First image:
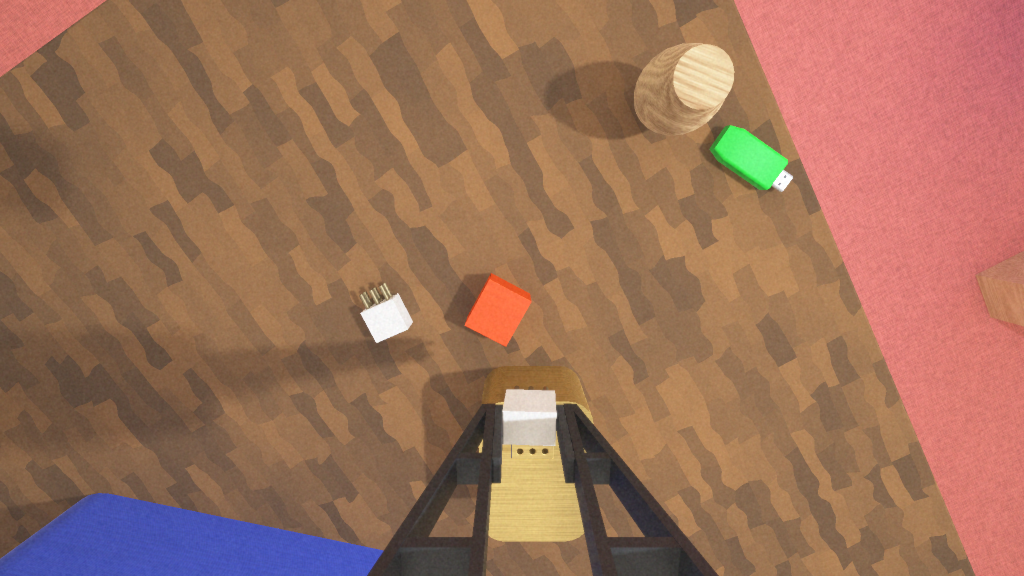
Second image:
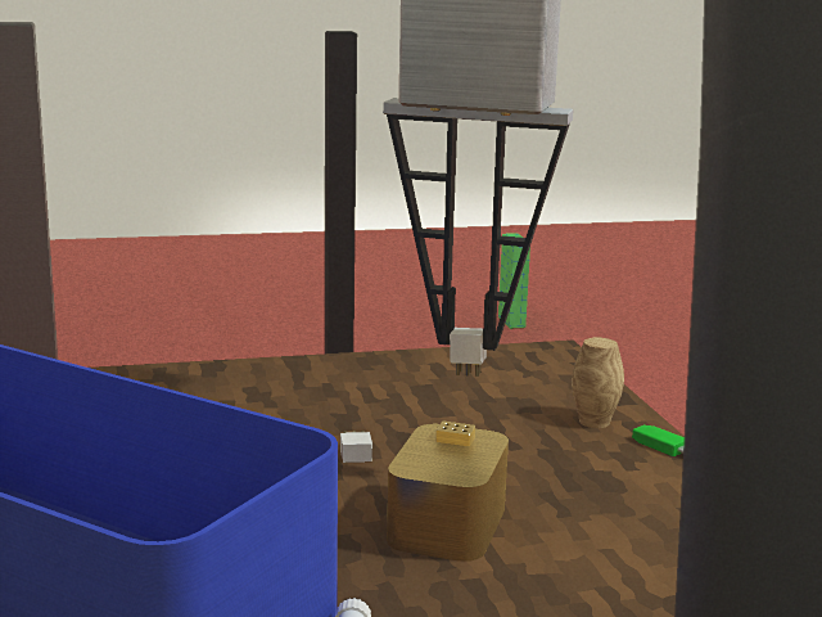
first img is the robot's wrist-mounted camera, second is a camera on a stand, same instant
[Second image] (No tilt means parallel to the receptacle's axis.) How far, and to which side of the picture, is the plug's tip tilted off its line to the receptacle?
4° to the right
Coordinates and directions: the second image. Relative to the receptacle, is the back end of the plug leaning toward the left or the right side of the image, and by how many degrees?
Toward the left side, 4 degrees
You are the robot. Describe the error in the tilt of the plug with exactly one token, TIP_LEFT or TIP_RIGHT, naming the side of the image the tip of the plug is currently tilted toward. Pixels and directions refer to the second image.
TIP_RIGHT
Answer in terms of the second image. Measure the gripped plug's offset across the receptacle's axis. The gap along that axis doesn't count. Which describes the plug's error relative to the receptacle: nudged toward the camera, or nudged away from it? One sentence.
It's nudged away from the camera.
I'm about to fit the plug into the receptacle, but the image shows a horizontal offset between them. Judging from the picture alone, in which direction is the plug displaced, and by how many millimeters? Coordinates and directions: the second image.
Right, 5.3 mm.
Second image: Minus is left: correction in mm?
-5.3 mm
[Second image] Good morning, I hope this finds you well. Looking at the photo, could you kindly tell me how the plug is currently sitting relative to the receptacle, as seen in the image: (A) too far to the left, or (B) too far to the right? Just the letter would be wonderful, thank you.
B
